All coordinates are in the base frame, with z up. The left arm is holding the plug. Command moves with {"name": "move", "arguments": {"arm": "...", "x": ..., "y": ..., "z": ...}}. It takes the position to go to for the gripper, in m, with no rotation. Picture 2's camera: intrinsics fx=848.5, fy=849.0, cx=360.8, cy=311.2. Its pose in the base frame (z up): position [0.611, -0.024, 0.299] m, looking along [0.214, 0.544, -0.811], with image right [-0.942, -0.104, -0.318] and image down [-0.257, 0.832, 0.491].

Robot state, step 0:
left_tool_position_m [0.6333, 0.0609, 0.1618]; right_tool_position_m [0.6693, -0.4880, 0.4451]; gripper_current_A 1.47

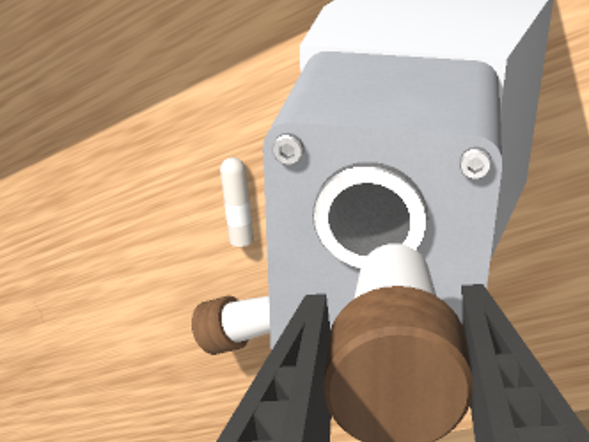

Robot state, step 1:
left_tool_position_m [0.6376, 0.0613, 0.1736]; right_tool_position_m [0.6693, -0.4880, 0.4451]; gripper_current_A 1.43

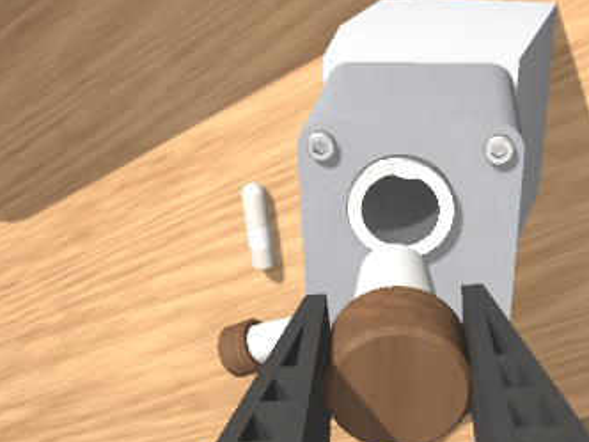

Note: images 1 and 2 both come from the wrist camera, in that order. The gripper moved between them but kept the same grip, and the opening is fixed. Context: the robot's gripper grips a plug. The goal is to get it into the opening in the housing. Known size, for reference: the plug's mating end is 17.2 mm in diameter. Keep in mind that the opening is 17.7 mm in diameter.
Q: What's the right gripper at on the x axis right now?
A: 0.6693

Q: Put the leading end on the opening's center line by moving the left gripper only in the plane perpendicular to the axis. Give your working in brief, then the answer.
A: Now at [0.6376, 0.0613, 0.1736]
Move by [0.0009, -0.0040, 0.0001]
x: 0.6376 + 0.0009 = 0.6385
y: 0.0613 - 0.0040 = 0.0573
z: 0.1736 + 0.0001 = 0.1737
Answer: {"name": "move", "arguments": {"arm": "left", "x": 0.6385, "y": 0.0573, "z": 0.1737}}

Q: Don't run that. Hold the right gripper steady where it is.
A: {"name": "move", "arguments": {"arm": "right", "x": 0.6693, "y": -0.4880, "z": 0.4451}}
